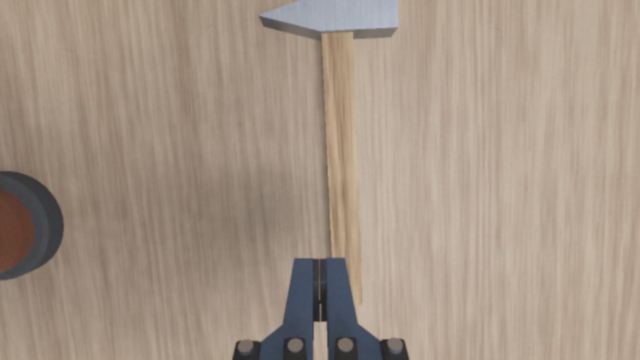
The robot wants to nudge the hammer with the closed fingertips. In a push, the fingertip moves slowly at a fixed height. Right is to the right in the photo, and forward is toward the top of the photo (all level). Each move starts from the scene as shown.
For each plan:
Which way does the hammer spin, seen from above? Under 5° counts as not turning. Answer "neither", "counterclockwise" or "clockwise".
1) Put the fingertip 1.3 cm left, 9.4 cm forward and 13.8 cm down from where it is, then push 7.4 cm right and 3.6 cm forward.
counterclockwise
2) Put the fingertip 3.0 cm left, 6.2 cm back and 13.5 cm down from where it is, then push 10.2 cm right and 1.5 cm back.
counterclockwise
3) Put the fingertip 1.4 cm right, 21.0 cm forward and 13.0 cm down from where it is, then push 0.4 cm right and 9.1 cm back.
neither
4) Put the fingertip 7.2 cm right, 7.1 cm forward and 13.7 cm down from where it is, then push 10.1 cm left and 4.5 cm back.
clockwise
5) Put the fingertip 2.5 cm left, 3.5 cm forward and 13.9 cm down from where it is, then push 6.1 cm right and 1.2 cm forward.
counterclockwise
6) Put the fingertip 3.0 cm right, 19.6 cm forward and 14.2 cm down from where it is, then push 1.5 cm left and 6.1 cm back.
neither
